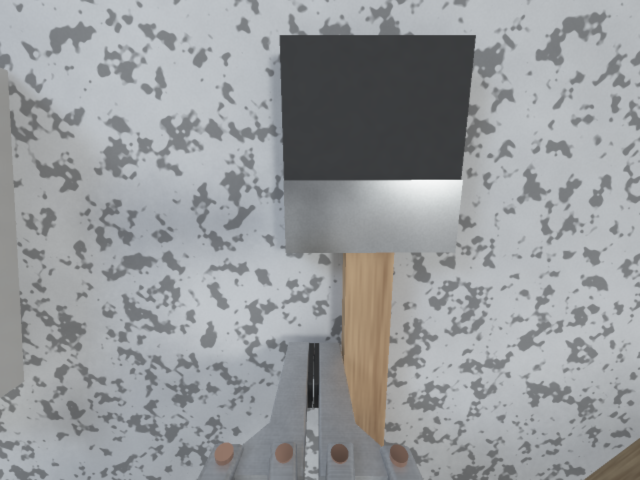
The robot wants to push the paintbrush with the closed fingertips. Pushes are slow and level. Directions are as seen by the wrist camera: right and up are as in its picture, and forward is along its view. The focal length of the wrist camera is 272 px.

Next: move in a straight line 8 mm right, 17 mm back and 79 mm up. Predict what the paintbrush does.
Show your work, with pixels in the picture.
The push goes from (314, 353) to (335, 153).
In the picture, it goes mostly up.
The center of mass is at (367, 235).
The push's line passes left of the center of mass.
Pushing up, left of the center of mass, turns it clockwise.
Answer: It slides, and turns clockwise by about 10° (seen from above).

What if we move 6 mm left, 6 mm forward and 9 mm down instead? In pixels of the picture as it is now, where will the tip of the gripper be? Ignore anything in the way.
(301, 368)

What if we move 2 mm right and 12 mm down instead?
(319, 381)

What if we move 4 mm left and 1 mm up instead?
(305, 351)

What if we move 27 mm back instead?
(312, 388)

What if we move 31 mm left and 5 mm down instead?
(241, 364)
